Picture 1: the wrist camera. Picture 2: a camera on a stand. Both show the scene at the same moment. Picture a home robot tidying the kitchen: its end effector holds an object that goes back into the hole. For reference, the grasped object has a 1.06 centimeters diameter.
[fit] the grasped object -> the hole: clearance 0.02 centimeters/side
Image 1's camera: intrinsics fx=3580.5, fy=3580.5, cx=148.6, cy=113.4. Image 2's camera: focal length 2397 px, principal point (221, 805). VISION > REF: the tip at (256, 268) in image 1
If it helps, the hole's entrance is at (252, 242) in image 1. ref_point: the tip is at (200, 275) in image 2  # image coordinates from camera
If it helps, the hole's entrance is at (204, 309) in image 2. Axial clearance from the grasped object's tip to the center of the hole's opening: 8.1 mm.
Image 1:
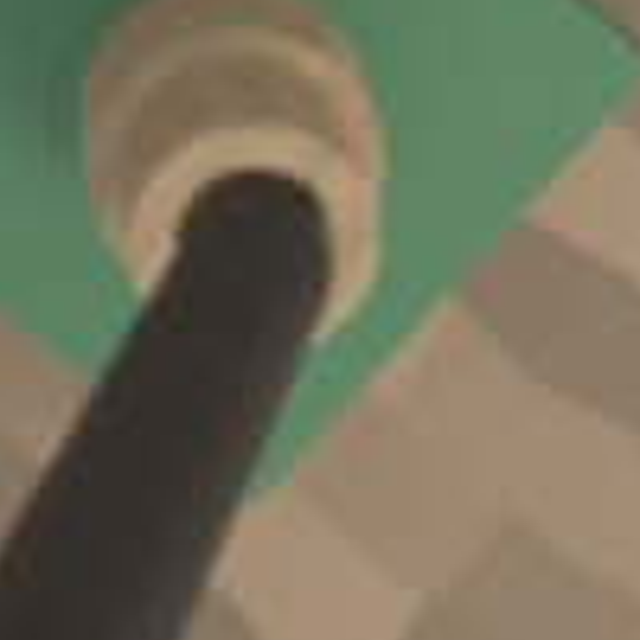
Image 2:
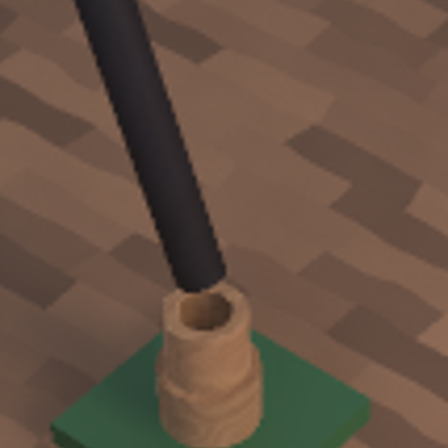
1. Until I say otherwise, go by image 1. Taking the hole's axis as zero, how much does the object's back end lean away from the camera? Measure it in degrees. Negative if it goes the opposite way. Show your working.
Tip at (256, 268)
50 mm back along its center line: (121, 532)
If it were straight, that would be at (333, 604)
The difference has a component of 105.5 px towards the camera
At about 16.74 px/mm, that's 105.5 / 16.74 = 6.3 mm
Its back end leans asin(6.3 / 50) = 7° that way, so its tip points away from the camera
So: -7

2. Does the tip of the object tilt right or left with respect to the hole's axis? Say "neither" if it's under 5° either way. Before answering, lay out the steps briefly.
Tip at (256, 268)
50 mm back along its center line: (121, 532)
If it were straight, that would be at (333, 604)
The difference has a component of 189.7 px left
At about 18.53 px/mm, that's 189.7 / 18.53 = 10.2 mm
Its back end leans asin(10.2 / 50) = 12° that way, so its tip points right
So: right

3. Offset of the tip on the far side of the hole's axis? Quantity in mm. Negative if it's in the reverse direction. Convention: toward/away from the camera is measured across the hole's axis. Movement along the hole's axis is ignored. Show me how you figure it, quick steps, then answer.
Image 1: tip at (256, 268), hole at (252, 242)
Image 2: tip at (200, 275), hole at (204, 309)
Let g be the gap along the axis, d the offset away from image 1's camera, and s the offset to the right in image 1
s ≈ -0.2 mm
In image 1 it looks 1.7 mm out along the axis: 0.37 g + 0.93 d = 1.7
In image 2 it looks 6.8 mm out along the axis: 0.72 g - 0.68 d + 0.11 s = 6.8
Solving: g = 8.1 mm, d = -1.4 mm
So: -1.4
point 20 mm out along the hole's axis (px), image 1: (278, 353)
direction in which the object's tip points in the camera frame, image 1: [0.17, -0.24, 0.95]
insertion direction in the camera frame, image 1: [-0.06, -0.32, 0.95]
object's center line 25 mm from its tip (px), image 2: (165, 173)
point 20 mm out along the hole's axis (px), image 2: (200, 234)
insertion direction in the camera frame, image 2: [0.04, 0.56, 0.82]
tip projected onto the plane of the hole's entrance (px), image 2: (202, 305)
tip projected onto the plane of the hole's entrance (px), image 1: (246, 226)
